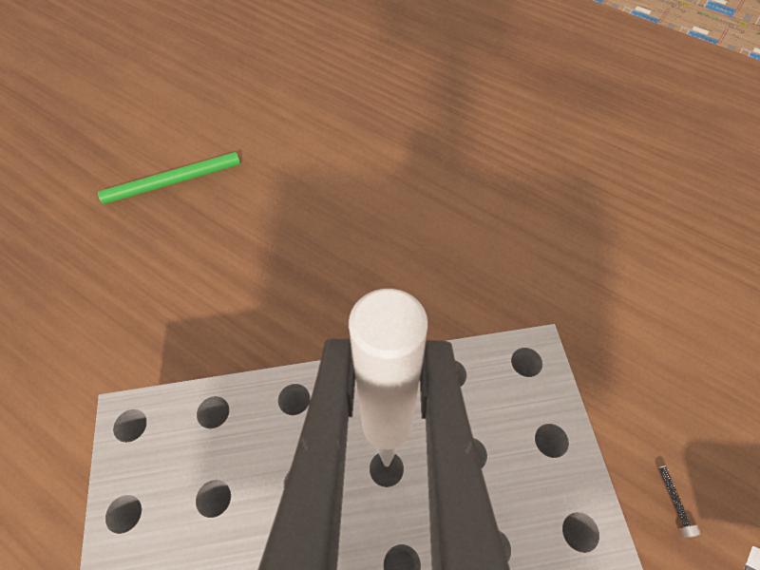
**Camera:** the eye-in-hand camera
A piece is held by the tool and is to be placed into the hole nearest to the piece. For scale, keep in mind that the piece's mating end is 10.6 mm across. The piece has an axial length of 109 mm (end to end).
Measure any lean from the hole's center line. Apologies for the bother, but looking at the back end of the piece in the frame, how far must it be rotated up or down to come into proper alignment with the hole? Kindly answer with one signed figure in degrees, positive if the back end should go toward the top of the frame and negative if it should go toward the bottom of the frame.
-3°
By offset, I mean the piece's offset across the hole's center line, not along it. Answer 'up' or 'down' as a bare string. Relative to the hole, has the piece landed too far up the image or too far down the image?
up
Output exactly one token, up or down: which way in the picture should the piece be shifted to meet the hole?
down
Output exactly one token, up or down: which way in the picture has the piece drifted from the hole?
up
